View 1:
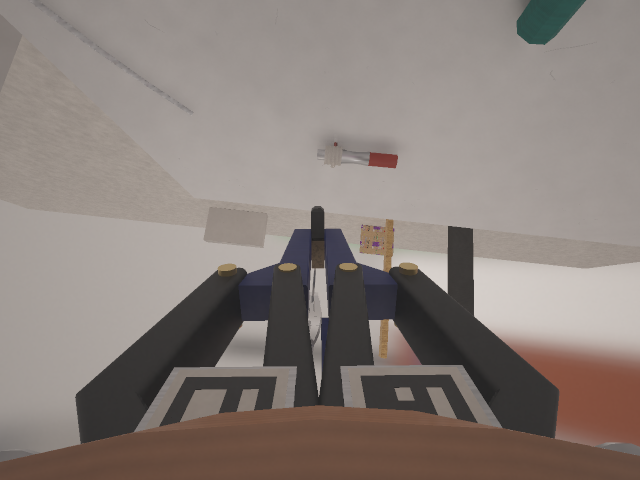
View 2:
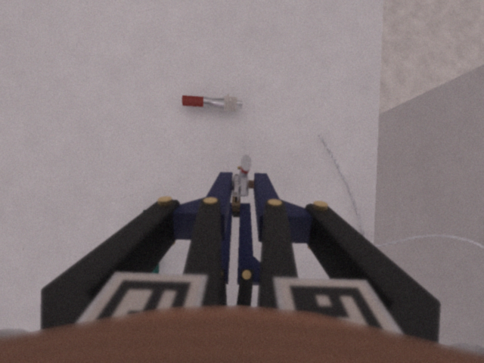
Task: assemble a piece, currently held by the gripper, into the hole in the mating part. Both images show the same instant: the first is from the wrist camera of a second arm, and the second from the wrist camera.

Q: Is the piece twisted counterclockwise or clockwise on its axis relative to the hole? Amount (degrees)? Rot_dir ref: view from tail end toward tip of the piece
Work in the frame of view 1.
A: Hard to tell from this view: somewhere between 26° clockwise and 6° counterclockwise. I'd look again from closer, or from another side.
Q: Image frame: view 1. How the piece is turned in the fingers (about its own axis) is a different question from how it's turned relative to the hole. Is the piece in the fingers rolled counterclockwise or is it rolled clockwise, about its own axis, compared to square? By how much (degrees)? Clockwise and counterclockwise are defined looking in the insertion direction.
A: Can't tell exactly from this view: probably between 6° clockwise and 26° counterclockwise. A closer look or another angle would help.
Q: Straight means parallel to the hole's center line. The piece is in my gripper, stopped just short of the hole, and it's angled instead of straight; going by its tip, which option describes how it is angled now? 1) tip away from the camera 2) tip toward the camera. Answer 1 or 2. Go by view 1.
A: 1
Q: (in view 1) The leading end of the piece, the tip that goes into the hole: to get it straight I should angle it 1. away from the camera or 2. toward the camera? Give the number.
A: 2
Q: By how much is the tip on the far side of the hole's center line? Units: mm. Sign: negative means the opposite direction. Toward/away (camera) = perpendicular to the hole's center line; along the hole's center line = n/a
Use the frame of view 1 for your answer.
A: -0.1
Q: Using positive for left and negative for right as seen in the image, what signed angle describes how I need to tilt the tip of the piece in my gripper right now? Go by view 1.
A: 5°
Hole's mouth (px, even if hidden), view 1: x=318, y=265
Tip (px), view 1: x=315, y=269
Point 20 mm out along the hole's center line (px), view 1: x=318, y=309
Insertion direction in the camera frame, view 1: [0.00, -0.97, -0.23]
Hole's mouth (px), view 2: x=236, y=198
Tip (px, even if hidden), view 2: x=237, y=197
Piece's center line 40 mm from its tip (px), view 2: x=243, y=172
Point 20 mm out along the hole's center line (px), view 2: x=235, y=183
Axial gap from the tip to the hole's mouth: 1.7 mm
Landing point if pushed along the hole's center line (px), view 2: x=237, y=198
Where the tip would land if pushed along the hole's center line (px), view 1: x=315, y=265
